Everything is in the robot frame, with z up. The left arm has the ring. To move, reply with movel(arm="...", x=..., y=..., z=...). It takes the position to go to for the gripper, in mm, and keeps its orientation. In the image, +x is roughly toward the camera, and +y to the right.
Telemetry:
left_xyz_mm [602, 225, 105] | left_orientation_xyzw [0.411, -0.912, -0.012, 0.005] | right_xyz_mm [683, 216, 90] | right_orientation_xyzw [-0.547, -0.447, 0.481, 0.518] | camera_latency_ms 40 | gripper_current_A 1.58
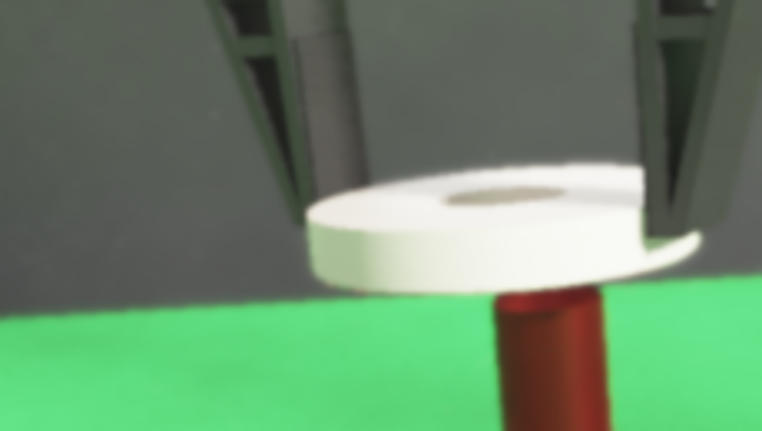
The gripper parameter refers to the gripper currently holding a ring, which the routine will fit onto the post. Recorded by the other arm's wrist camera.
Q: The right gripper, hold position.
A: movel(arm="right", x=683, y=216, z=90)

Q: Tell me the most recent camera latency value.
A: 40 ms
